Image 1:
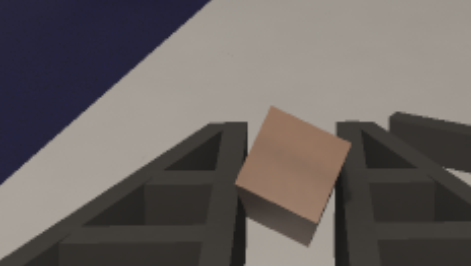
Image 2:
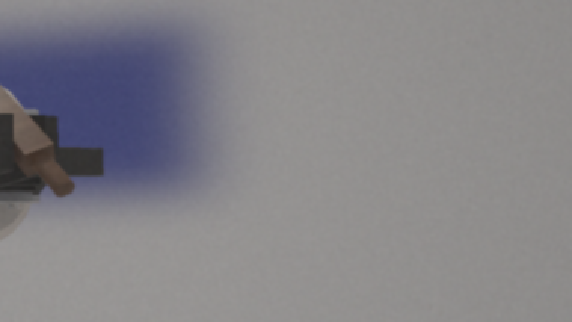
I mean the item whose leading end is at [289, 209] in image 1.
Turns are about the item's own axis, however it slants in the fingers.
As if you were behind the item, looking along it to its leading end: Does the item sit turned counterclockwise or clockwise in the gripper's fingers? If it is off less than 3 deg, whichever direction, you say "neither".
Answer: Clockwise
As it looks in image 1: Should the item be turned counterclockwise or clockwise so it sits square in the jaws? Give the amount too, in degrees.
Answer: 25 deg counterclockwise
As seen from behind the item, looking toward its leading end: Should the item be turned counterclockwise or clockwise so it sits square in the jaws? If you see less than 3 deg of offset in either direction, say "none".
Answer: Counterclockwise
